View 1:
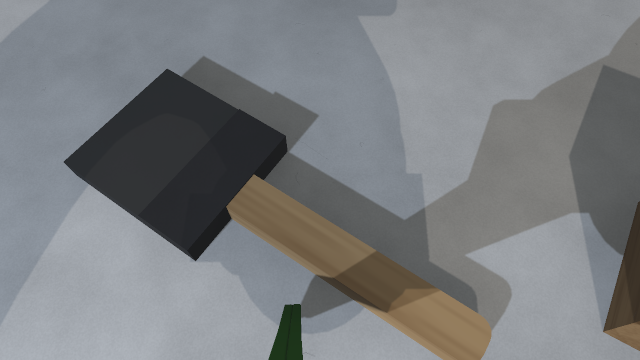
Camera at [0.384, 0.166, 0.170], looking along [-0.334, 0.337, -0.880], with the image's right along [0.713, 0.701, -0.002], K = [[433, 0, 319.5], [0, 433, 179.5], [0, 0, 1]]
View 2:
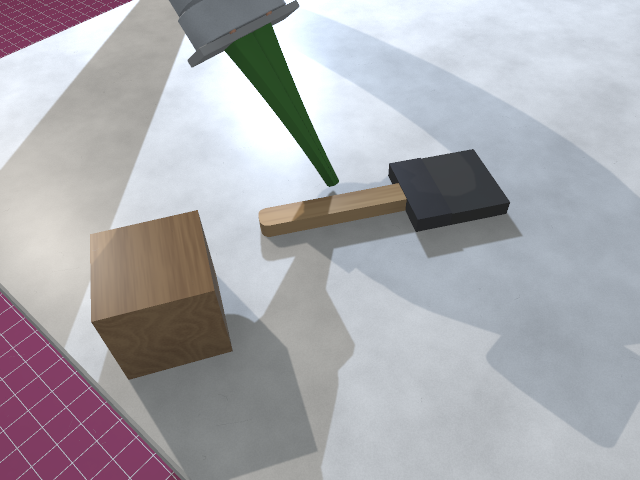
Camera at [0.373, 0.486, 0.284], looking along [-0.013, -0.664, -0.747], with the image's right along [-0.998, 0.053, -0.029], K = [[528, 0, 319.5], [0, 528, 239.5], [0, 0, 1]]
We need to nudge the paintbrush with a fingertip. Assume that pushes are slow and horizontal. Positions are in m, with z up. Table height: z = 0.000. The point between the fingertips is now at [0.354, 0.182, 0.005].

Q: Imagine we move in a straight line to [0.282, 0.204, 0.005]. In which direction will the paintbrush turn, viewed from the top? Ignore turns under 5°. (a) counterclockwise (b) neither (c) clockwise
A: b
